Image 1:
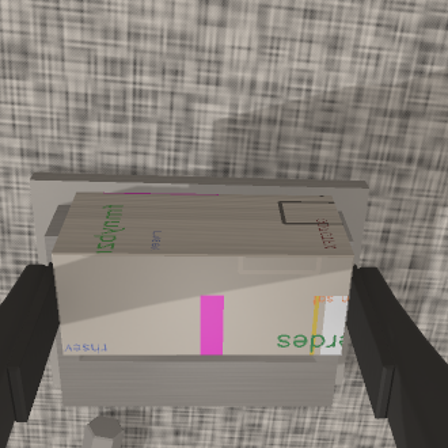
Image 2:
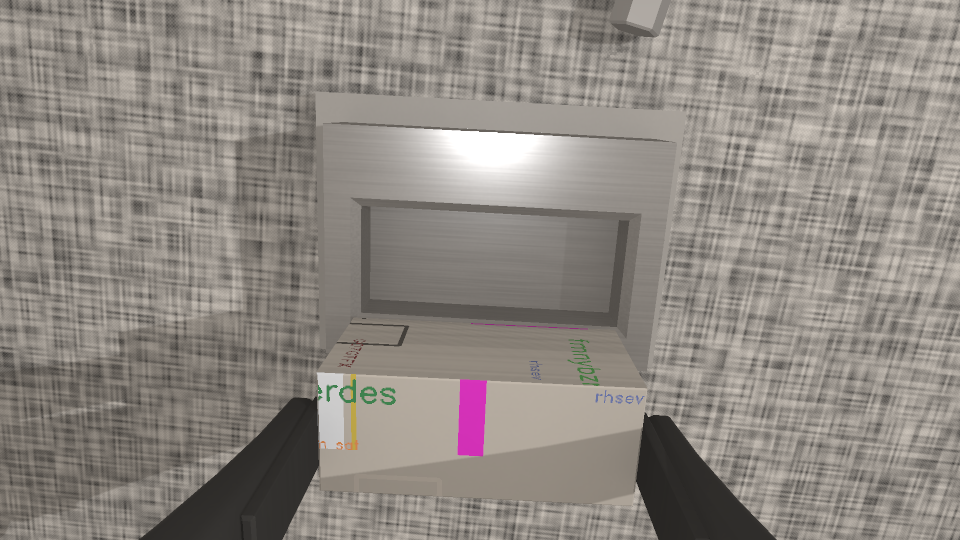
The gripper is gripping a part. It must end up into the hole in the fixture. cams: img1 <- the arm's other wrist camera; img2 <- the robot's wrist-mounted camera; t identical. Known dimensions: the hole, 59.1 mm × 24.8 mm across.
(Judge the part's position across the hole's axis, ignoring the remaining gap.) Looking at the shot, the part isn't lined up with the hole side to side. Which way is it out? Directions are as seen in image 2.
Left
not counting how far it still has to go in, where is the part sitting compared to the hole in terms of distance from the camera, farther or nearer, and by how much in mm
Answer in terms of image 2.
farther, 23.3 mm
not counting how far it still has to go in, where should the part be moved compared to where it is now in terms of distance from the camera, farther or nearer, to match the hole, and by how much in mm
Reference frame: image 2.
nearer, 23.3 mm
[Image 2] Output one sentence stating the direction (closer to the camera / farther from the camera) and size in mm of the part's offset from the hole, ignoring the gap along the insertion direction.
The part is 23.3 mm farther from the camera.
